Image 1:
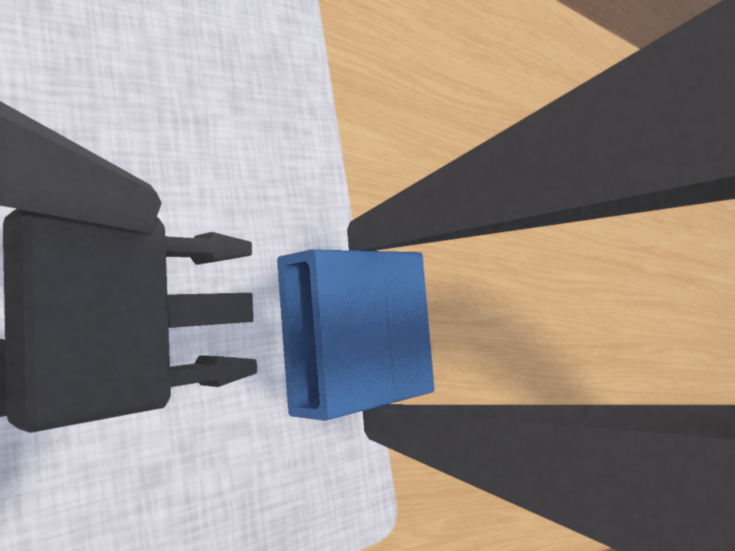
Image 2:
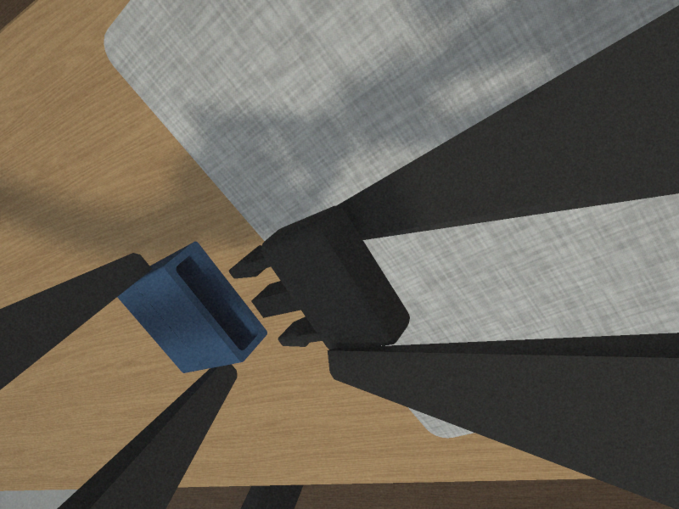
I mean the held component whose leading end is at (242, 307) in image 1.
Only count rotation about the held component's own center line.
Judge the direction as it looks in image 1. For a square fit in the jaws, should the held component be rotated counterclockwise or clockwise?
clockwise
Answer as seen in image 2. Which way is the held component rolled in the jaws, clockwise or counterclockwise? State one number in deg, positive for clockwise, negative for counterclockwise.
-31
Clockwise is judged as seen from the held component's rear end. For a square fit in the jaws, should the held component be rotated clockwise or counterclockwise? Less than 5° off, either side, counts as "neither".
clockwise
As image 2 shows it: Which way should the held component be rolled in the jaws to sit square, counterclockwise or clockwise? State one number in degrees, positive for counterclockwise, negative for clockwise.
-31
